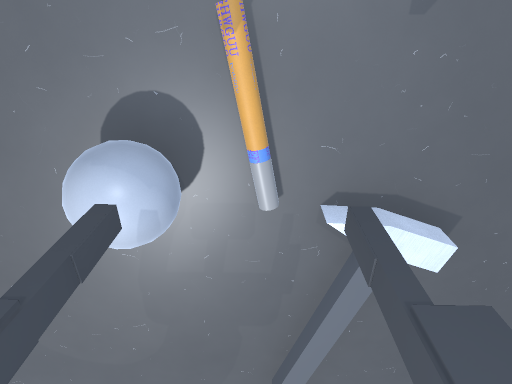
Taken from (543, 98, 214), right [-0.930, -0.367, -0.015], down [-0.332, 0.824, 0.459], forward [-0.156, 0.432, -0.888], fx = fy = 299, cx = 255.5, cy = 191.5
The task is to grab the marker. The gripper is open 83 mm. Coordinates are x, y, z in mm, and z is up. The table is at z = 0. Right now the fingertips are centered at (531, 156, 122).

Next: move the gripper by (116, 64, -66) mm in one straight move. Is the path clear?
No
